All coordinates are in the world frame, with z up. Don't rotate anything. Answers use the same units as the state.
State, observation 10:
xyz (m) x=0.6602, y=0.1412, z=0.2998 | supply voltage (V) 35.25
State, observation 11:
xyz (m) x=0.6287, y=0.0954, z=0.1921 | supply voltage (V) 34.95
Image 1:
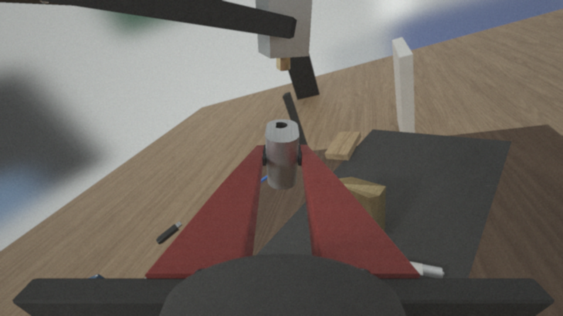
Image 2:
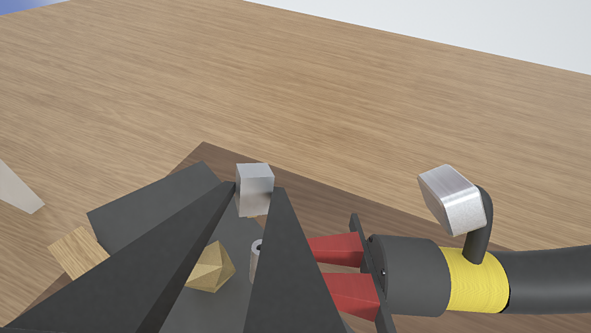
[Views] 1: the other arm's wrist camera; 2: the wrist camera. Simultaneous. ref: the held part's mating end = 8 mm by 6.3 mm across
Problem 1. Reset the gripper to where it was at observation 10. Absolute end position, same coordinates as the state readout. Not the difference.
x=0.6602, y=0.1412, z=0.2998
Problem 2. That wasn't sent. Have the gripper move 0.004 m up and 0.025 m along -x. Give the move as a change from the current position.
x=-0.0250, y=0.0000, z=0.0040
